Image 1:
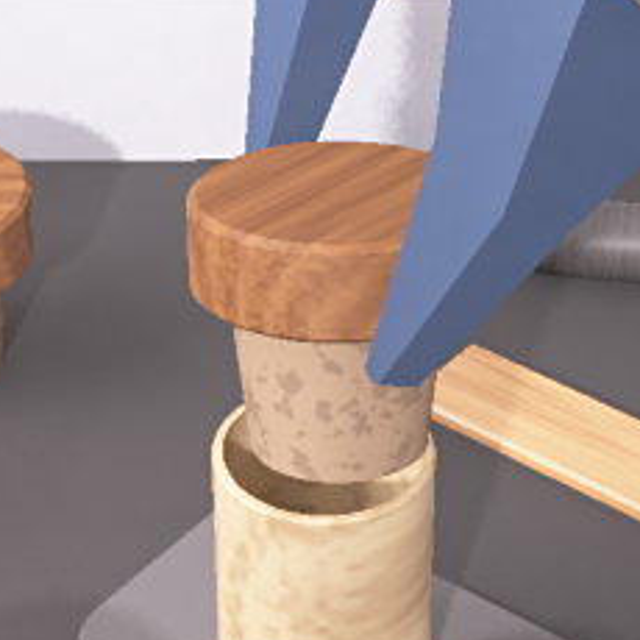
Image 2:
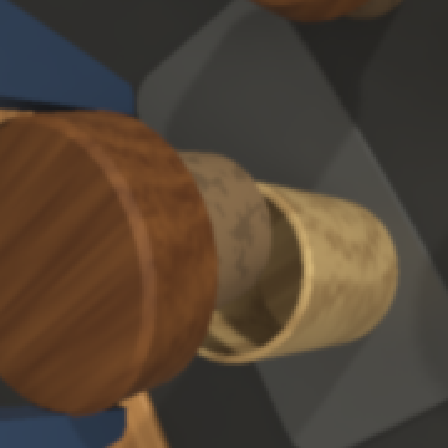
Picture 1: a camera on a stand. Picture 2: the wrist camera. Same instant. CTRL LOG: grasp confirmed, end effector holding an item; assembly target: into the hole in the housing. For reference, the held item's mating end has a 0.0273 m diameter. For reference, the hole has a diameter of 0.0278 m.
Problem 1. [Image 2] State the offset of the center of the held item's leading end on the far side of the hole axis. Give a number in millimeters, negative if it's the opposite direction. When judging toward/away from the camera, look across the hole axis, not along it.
0

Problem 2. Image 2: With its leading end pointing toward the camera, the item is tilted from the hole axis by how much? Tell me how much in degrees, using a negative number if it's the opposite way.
4

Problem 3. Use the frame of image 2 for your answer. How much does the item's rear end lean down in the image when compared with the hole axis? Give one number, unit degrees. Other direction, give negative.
11

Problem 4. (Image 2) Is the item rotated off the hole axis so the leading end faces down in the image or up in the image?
Up
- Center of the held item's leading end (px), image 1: (339, 440)
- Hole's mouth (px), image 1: (323, 449)
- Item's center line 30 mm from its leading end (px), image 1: (337, 230)
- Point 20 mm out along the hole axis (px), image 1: (323, 330)
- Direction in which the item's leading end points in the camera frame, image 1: [0.02, 0.93, 0.37]
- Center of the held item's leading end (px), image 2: (208, 228)
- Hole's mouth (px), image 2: (227, 270)
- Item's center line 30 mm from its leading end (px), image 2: (66, 262)
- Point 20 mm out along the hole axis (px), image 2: (152, 270)
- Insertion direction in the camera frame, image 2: [0.64, 0.02, 0.77]
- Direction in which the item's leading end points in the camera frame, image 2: [0.68, -0.17, 0.71]
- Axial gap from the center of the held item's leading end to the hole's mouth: 7 mm
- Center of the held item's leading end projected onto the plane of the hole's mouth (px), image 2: (230, 230)
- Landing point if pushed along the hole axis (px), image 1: (339, 479)

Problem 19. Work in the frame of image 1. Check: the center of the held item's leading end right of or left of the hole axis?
Right
